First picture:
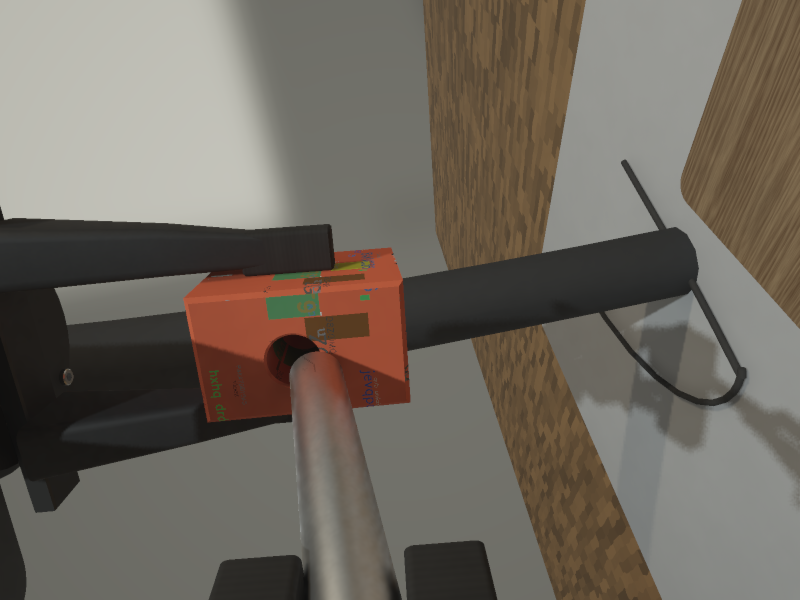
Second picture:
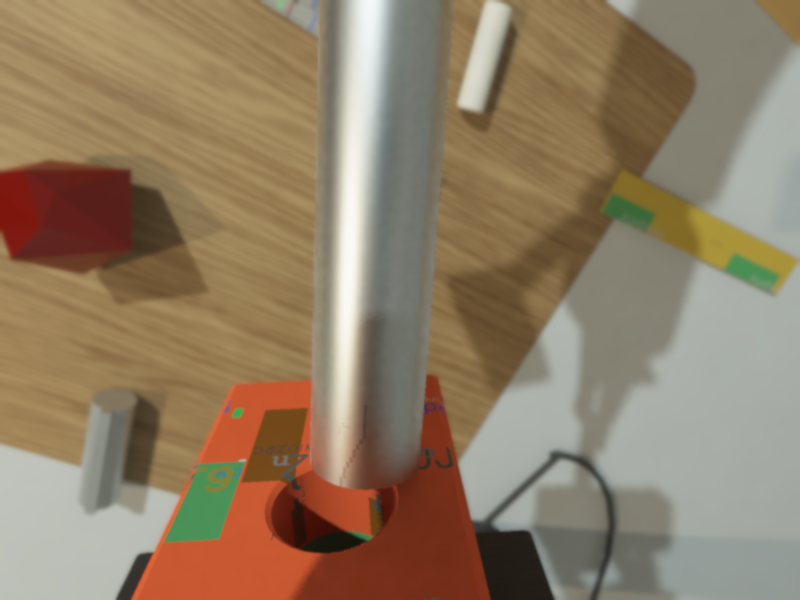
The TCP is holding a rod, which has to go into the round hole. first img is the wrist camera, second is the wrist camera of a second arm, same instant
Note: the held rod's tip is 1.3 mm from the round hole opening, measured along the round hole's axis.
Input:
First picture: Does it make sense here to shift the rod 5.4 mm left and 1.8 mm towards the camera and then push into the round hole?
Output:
No. Tilt the rod's back end 9 degrees left and 3 degrees towards the camera, pivoting on its tip. Then make that move, and guide it straight in.
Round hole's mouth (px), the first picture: (294, 361)
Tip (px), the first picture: (316, 375)
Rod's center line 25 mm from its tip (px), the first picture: (327, 442)
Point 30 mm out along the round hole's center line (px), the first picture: (275, 431)
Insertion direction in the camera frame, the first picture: [-0.09, -0.30, 0.95]
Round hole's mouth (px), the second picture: (332, 500)
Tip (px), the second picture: (365, 458)
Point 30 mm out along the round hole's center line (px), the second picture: (303, 200)
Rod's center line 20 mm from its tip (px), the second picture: (373, 275)
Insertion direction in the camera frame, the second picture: [0.03, 0.93, 0.38]
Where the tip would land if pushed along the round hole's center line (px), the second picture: (365, 468)
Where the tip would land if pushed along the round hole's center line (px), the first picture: (316, 372)
